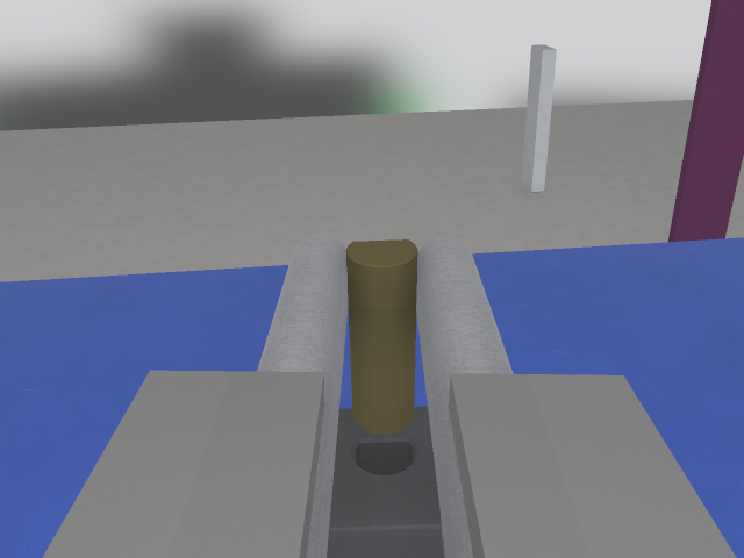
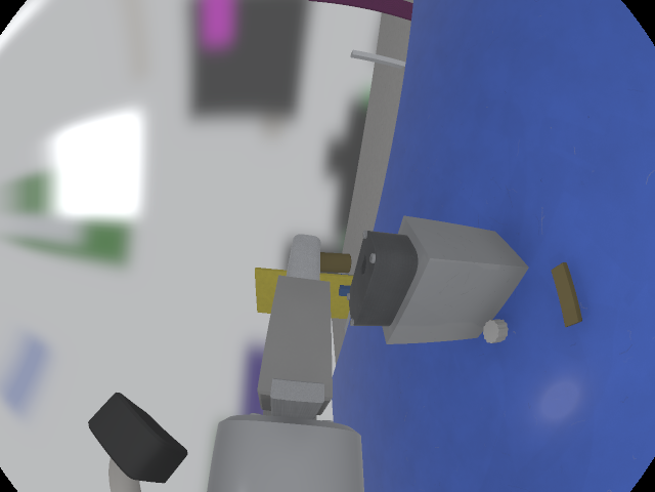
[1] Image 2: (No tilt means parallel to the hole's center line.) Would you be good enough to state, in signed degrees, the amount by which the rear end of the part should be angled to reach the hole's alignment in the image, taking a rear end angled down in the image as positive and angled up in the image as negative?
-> -1.6°
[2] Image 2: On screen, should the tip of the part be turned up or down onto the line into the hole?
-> down
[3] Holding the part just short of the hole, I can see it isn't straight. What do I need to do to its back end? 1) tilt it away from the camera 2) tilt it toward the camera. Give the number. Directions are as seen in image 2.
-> 1
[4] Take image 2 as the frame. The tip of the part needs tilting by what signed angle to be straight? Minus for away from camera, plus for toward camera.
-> +3.2°
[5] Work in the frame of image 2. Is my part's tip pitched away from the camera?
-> Yes.
